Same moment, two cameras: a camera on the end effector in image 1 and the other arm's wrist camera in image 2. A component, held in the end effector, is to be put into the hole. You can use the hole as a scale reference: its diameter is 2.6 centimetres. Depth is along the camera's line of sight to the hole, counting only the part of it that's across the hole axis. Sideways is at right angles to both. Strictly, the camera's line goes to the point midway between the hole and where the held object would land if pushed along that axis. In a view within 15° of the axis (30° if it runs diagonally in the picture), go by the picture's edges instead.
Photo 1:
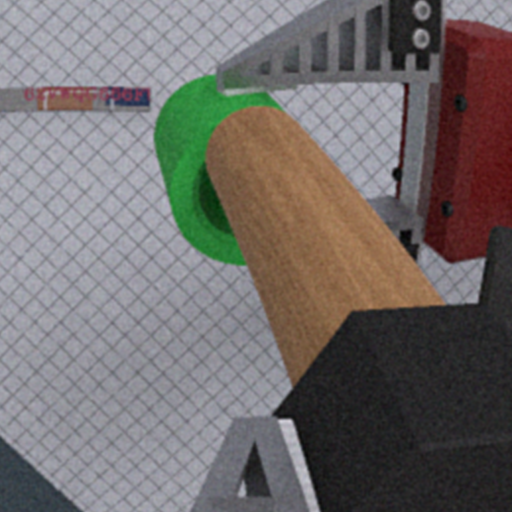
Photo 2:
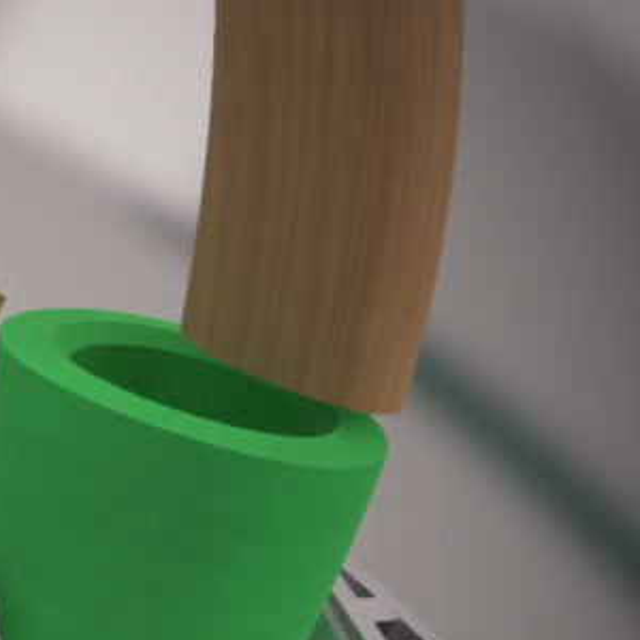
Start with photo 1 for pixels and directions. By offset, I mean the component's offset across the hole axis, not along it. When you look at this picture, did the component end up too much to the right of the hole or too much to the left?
right
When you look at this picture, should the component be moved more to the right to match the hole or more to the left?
left
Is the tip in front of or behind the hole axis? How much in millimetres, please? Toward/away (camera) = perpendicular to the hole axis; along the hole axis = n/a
in front, 9 mm
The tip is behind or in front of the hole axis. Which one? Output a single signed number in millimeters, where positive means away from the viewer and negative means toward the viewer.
-9
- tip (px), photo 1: [258, 156]
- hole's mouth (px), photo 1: [251, 194]
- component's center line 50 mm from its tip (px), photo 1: [322, 261]
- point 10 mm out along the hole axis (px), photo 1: [261, 212]
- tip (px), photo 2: [292, 361]
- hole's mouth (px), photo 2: [198, 368]
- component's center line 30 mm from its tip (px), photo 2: [337, 63]
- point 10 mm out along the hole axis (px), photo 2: [218, 267]
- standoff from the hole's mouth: 2 mm
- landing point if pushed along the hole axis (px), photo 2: [286, 384]
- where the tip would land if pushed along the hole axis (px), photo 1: [256, 153]
